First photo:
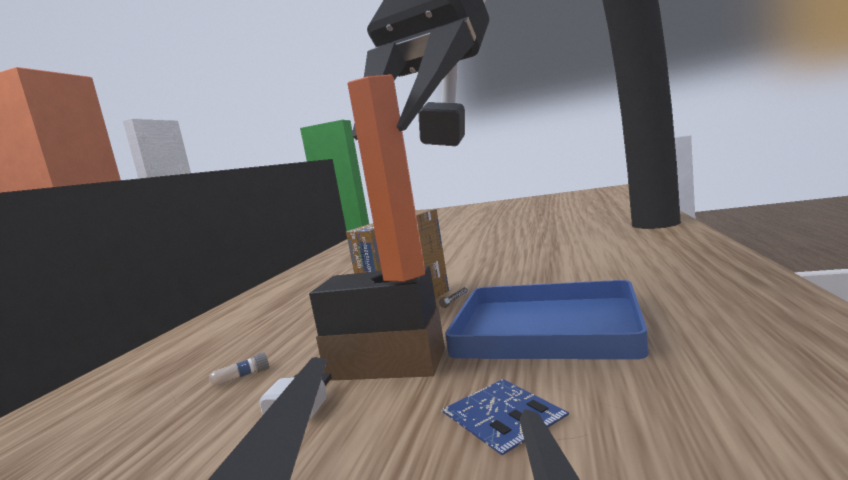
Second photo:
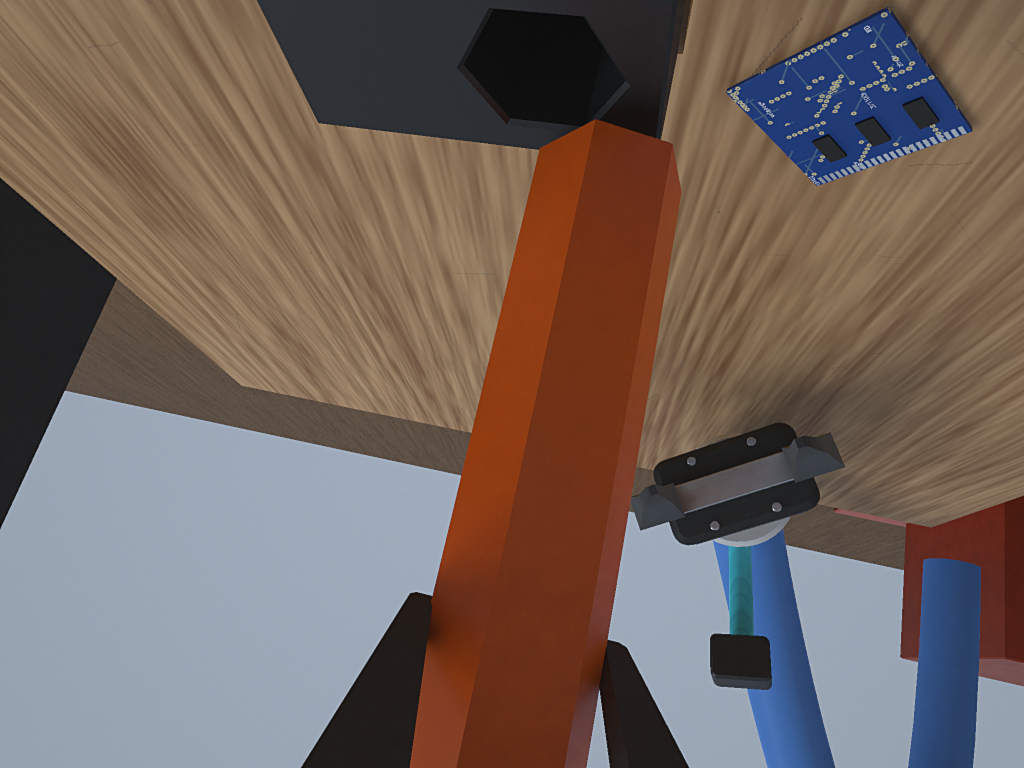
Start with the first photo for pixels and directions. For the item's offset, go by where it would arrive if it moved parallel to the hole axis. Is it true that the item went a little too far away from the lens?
No

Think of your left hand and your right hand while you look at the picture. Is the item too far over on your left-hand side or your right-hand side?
It's too far over on the right-hand side.

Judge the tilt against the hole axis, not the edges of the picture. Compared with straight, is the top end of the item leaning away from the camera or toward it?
Toward

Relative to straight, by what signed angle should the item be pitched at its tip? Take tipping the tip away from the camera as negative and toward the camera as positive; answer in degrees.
+2°

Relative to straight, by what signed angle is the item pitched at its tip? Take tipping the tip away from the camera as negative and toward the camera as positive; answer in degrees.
-2°
